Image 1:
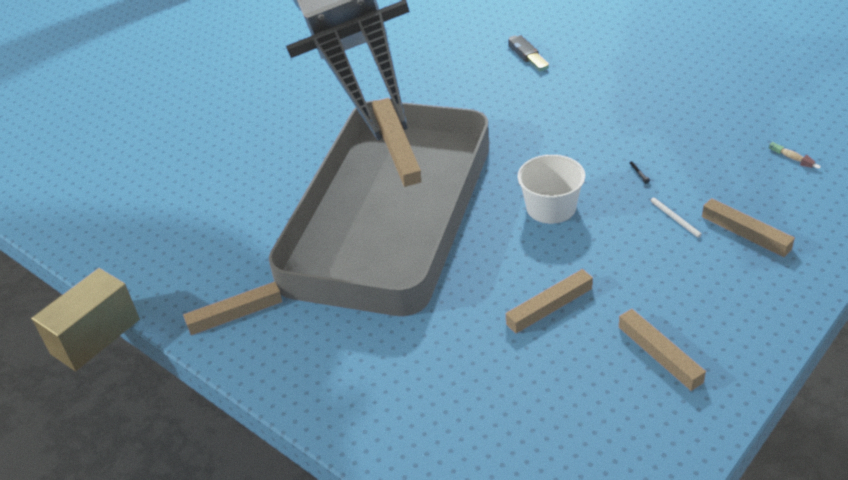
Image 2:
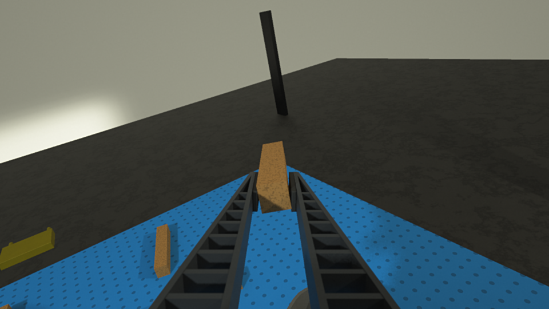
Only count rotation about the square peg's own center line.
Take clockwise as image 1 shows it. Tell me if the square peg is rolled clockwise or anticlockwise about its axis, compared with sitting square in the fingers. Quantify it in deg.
10 deg clockwise
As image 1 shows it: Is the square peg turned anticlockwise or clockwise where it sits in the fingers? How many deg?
10 deg clockwise
